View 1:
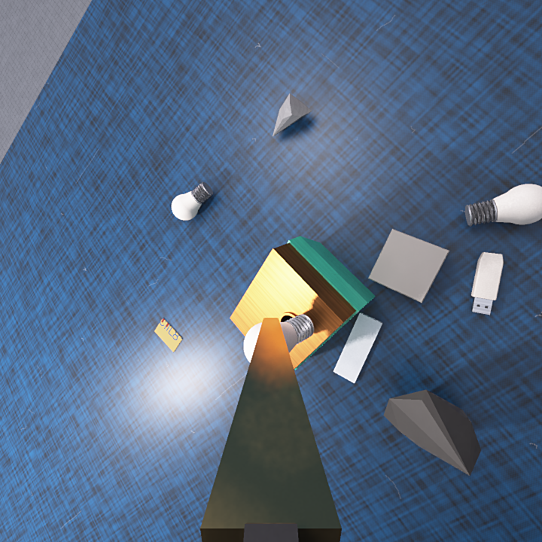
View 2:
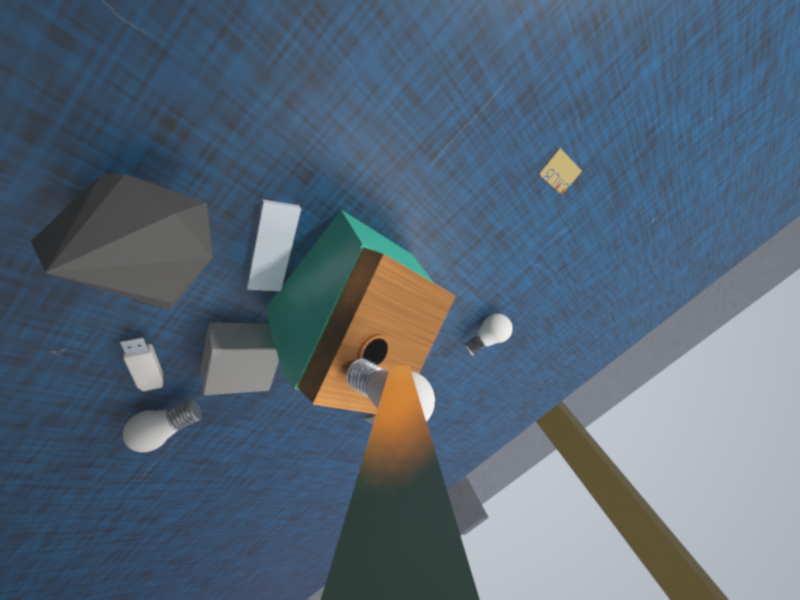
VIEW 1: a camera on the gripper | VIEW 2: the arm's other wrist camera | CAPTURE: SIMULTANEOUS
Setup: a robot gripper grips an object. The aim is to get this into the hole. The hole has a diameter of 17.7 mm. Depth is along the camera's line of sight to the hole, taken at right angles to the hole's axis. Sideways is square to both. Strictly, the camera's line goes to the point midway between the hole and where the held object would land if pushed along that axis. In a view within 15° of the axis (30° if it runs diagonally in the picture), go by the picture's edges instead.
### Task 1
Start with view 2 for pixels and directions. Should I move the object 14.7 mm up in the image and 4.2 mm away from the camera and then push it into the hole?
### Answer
No. Tilt the object's rear end 6 degrees down in the image and 7 degrees towards the camera, pivoting on its leading end. Then make that move, and slide it straight in.
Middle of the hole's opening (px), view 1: (290, 326)
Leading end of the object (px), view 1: (305, 325)
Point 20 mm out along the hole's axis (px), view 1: (272, 338)
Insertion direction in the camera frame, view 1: [0.63, -0.29, 0.72]
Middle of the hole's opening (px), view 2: (375, 352)
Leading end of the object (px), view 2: (356, 372)
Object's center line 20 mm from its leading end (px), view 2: (383, 387)
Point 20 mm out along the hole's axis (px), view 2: (397, 367)
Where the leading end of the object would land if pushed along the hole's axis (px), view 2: (355, 371)
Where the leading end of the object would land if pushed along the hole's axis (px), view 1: (306, 324)
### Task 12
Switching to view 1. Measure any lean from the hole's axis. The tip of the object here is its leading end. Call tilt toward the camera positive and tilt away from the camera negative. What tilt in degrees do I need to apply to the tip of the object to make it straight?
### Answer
-5°
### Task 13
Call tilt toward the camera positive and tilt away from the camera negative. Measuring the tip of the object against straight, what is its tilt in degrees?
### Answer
+5°
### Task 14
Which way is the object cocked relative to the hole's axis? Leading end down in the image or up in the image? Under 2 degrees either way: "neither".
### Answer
Down
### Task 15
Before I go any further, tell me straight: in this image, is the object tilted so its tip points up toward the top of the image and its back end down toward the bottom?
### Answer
No
